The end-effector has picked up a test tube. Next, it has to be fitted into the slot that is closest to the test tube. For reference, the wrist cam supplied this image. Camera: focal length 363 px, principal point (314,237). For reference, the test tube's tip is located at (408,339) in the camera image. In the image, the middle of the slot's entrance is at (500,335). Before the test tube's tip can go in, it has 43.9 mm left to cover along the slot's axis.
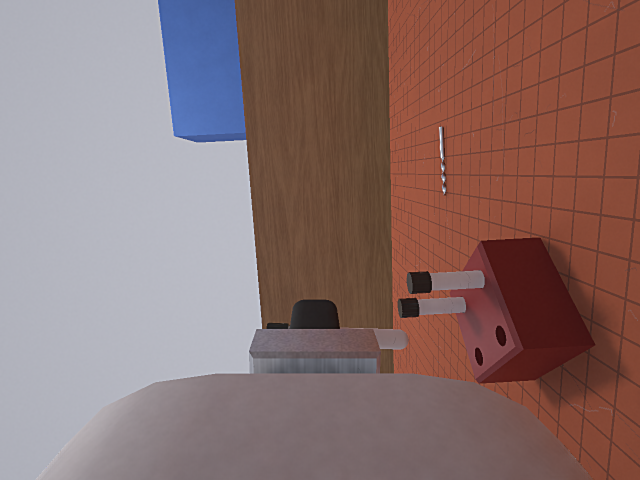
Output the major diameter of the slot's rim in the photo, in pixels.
21 px

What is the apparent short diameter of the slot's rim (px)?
10 px

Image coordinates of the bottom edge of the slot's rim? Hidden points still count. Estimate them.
(502,346)

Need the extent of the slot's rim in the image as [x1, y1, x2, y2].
[495, 325, 506, 346]

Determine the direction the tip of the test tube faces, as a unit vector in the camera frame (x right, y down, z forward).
[1.00, 0.03, -0.03]

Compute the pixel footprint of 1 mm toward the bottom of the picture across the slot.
2.2

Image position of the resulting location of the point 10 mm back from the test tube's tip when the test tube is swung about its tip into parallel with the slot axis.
(387,340)

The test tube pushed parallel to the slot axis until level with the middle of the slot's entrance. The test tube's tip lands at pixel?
(501,334)

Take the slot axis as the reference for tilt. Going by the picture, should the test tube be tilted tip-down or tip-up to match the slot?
tip-up

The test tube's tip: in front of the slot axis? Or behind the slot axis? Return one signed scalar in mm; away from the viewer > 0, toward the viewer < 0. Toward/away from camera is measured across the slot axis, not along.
-0.9
